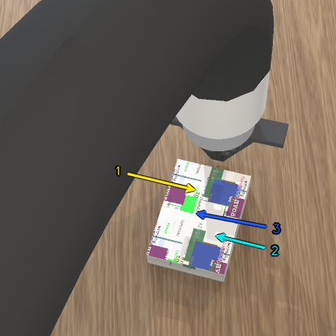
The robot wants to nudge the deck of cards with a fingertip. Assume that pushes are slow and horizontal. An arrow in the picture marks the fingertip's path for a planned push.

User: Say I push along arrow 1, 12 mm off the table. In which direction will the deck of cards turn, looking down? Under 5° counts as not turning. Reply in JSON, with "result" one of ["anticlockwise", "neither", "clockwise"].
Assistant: {"result": "clockwise"}

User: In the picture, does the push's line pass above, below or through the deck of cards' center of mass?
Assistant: Above it

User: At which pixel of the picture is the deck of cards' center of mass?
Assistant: [200, 218]

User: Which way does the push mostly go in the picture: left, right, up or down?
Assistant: right

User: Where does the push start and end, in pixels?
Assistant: From [128, 174] to [193, 189]
